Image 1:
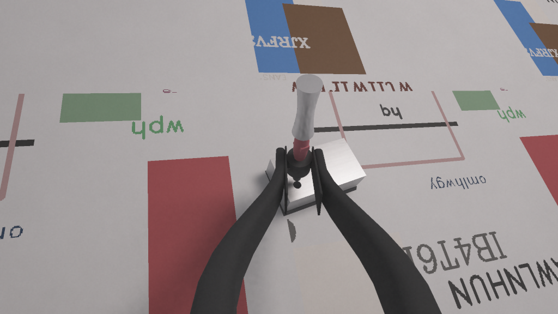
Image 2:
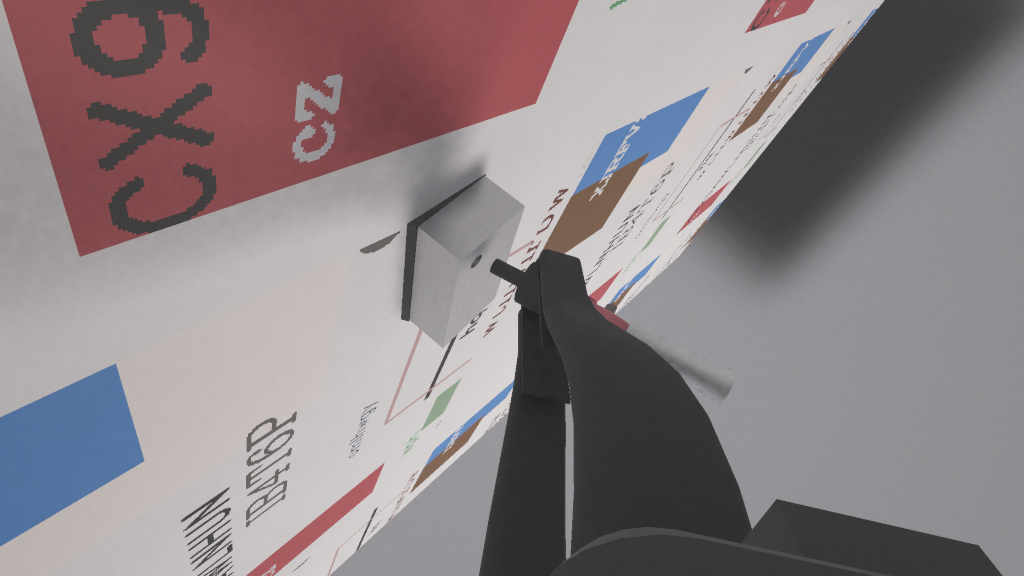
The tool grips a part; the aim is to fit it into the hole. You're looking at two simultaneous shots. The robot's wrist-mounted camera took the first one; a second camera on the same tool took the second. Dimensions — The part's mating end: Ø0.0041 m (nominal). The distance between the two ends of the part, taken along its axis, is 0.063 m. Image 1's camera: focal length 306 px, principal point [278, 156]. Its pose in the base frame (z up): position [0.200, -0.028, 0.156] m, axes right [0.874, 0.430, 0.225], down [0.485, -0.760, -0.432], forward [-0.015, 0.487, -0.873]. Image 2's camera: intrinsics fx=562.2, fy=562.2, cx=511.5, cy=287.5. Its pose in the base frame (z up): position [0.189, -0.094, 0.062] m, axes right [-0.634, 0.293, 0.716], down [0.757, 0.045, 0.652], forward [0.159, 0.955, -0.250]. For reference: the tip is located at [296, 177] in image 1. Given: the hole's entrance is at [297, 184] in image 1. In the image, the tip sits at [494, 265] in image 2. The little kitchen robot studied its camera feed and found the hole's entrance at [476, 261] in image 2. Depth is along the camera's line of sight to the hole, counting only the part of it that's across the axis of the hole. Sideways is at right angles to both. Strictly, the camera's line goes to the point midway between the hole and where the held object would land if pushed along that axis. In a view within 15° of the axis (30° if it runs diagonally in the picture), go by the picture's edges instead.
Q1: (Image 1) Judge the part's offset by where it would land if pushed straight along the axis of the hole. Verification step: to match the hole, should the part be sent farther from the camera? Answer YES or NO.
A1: NO
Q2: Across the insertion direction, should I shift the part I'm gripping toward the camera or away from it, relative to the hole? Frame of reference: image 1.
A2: I should shift it toward the camera.
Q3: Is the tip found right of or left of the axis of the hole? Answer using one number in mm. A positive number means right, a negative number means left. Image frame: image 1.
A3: -1.9
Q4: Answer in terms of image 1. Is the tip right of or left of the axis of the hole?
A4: Left
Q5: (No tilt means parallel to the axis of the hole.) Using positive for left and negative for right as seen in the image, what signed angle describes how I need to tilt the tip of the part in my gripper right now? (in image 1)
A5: 10°
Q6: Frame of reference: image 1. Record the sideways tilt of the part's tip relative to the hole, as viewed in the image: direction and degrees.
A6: Right, 10°
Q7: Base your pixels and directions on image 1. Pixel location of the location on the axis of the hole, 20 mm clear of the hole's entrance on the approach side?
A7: [308, 166]
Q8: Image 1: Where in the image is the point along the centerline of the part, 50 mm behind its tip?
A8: [305, 110]
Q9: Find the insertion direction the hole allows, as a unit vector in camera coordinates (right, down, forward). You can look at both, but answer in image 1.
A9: [-0.20, 0.50, 0.85]
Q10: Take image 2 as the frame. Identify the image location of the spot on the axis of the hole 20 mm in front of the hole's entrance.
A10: [536, 309]
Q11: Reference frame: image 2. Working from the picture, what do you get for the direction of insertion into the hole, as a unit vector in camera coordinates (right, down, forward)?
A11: [-0.77, -0.61, 0.21]
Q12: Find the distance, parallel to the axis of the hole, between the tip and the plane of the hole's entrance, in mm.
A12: 4.1 mm
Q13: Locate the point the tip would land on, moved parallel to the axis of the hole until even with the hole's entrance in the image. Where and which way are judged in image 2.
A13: [482, 255]
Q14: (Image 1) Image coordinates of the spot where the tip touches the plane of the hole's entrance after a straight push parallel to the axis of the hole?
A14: [294, 181]
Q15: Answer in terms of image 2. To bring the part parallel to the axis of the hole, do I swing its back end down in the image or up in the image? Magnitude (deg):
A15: Down, 10 degrees
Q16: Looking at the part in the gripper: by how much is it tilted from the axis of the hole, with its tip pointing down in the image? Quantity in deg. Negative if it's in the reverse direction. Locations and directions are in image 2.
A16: 10
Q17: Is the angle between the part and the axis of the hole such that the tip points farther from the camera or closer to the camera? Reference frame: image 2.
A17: Farther
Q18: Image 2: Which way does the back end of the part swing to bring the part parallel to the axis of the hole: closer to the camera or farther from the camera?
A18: Farther
